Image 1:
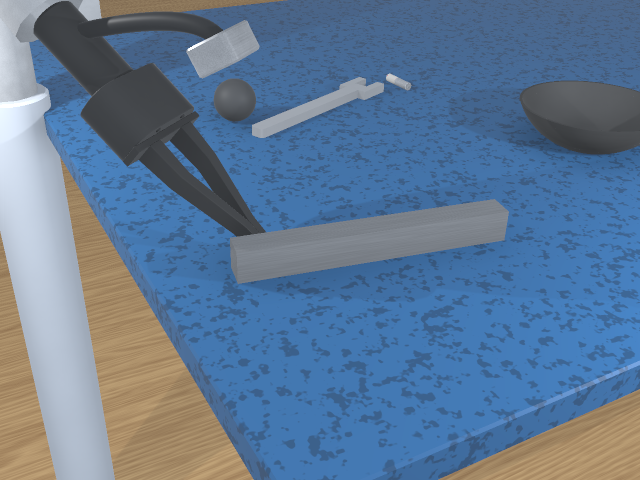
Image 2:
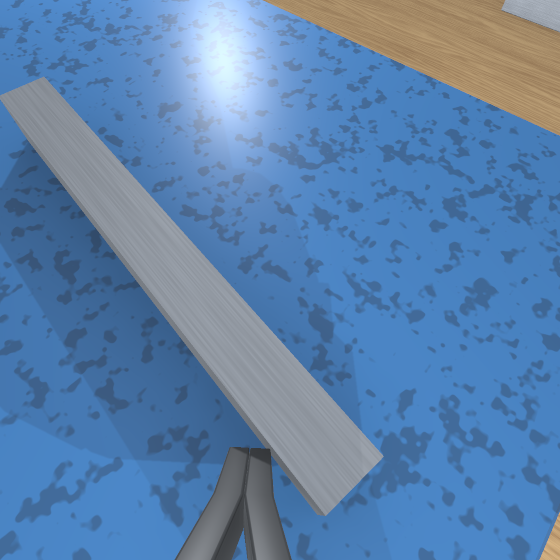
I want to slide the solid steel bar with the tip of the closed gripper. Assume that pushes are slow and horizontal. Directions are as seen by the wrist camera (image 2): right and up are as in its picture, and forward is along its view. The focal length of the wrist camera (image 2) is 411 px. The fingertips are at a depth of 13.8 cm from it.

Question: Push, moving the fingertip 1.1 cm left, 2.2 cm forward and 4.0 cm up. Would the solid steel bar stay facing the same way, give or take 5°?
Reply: No.
